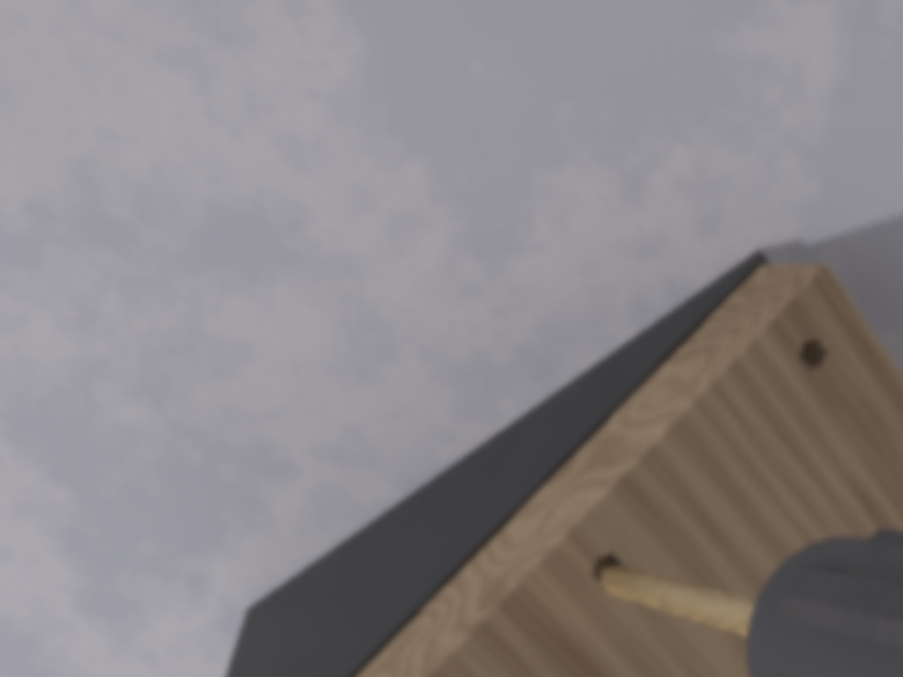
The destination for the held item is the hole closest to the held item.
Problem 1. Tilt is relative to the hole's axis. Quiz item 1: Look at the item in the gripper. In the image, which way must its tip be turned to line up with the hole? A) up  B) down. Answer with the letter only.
A
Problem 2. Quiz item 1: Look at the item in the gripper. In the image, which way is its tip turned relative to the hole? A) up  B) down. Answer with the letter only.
B
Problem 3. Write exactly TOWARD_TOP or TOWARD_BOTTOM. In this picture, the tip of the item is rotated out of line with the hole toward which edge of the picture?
TOWARD_BOTTOM
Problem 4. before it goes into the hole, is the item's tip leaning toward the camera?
no
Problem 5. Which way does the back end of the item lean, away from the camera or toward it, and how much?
Toward the camera, 7.5 degrees.
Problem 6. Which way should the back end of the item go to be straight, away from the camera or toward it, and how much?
Away from the camera, 7.5 degrees.
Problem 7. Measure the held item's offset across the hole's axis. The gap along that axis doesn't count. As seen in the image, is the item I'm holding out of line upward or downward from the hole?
downward
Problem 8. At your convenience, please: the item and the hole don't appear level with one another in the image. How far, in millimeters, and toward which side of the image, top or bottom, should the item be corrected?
Toward the top, 1.0 mm
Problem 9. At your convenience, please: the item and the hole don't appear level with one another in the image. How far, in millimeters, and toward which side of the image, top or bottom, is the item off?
Toward the bottom, 1.0 mm
